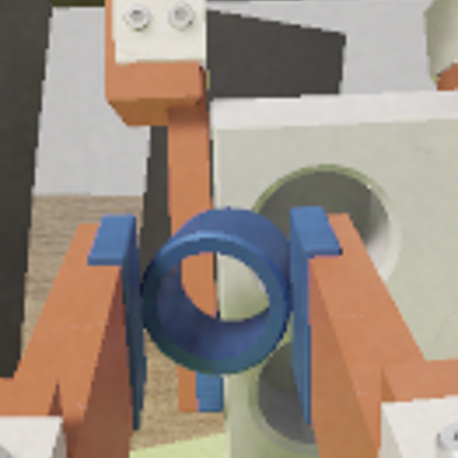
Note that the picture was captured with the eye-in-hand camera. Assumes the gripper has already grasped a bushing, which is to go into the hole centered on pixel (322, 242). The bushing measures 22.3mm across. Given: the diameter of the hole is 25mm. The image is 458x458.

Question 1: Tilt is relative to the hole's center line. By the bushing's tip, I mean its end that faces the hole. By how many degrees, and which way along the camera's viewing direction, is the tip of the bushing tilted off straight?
7° away from the camera

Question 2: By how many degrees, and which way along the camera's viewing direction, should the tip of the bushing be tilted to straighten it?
7° toward the camera

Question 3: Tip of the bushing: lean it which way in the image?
Left

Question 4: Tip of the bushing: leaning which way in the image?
Right

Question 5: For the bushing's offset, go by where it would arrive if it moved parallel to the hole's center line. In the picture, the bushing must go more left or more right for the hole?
More right

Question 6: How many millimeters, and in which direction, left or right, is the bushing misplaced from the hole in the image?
16.5 mm, left
